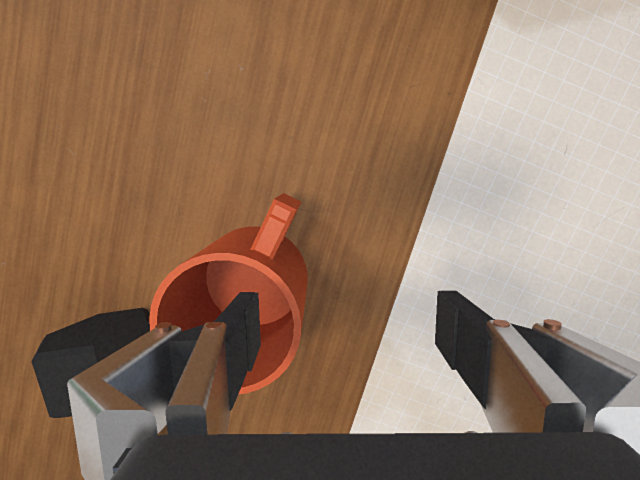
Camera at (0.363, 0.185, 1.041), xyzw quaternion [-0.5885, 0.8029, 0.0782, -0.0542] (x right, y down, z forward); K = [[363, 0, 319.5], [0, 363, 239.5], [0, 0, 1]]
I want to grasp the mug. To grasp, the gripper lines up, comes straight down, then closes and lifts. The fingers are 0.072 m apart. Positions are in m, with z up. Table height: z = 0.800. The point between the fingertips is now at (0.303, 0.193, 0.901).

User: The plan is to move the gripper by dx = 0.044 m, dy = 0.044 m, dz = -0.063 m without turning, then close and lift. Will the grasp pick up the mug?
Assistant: Yes.

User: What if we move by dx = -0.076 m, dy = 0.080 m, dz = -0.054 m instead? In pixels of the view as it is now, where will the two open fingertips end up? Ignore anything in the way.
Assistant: (191, 432) and (309, 432)

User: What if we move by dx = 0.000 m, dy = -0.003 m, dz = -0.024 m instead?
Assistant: (275, 297) and (427, 296)
